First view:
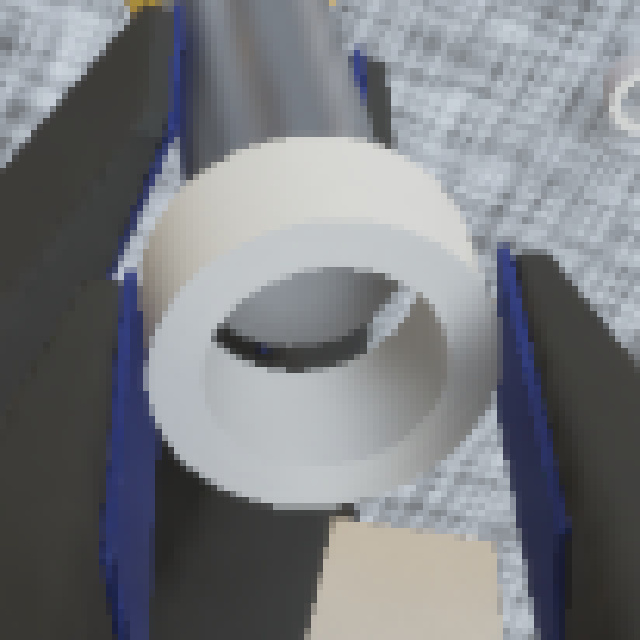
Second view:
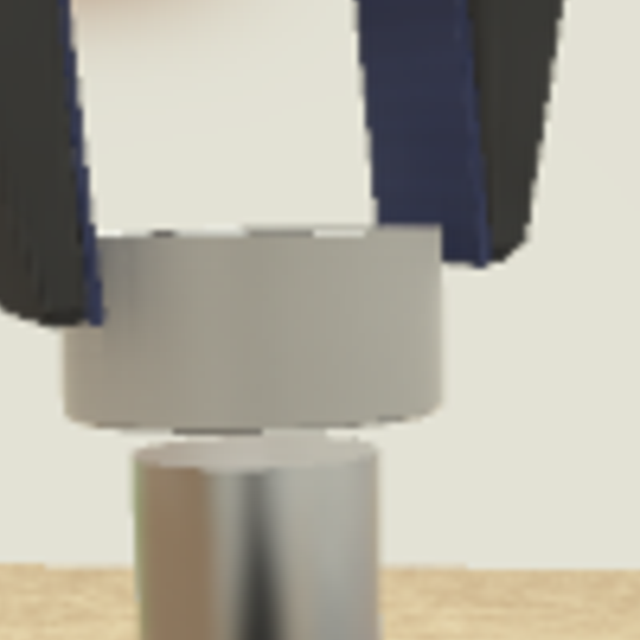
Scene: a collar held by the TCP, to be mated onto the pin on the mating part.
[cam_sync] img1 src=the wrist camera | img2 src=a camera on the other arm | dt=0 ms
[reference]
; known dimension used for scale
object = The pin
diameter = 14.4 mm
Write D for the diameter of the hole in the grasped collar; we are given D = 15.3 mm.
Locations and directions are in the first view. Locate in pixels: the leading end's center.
(305,278)
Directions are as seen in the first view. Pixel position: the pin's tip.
(301,259)
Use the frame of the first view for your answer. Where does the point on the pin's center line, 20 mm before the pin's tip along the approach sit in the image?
(345,445)
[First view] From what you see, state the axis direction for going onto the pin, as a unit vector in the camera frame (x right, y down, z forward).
[-0.16, -0.39, 0.91]
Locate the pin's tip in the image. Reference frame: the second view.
(255,451)
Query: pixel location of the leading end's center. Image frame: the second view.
(253,410)
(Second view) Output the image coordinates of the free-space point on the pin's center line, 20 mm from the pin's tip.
(247,103)
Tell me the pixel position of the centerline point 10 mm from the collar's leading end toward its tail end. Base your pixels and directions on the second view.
(249,236)
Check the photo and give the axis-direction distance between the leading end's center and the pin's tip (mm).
2.4 mm
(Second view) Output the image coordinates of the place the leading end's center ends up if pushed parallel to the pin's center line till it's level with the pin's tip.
(254,451)
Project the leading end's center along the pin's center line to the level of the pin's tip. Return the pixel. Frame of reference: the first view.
(301,259)
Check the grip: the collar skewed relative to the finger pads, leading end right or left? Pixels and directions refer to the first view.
left
